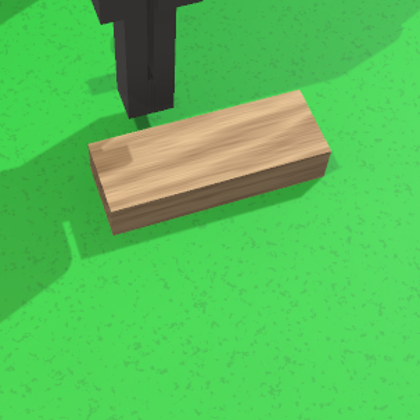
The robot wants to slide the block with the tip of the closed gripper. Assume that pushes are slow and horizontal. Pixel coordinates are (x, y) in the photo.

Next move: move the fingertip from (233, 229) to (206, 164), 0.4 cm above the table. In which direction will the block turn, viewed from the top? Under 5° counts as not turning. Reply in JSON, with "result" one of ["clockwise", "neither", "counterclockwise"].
{"result": "neither"}
